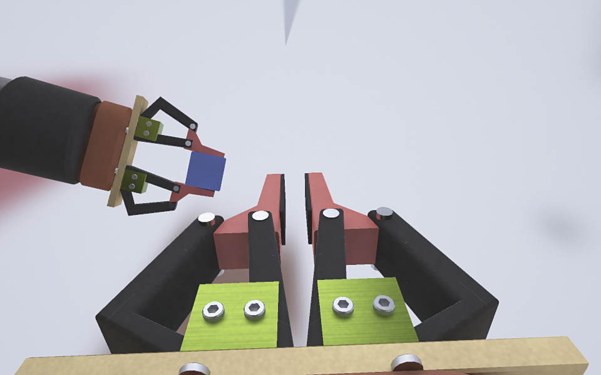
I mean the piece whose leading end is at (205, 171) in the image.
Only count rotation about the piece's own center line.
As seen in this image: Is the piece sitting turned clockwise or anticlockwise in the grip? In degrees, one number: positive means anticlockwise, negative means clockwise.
4
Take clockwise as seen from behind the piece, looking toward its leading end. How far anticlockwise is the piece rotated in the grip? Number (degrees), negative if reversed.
-4
